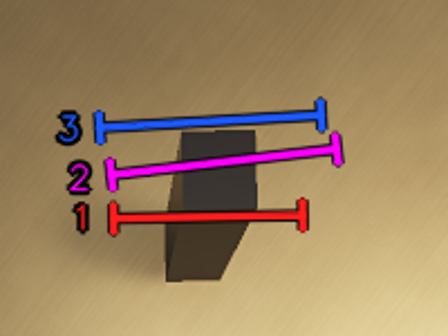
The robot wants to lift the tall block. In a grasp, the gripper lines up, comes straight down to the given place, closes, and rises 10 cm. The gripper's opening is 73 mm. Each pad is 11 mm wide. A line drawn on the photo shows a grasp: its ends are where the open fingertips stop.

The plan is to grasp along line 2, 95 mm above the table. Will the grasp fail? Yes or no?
Yes
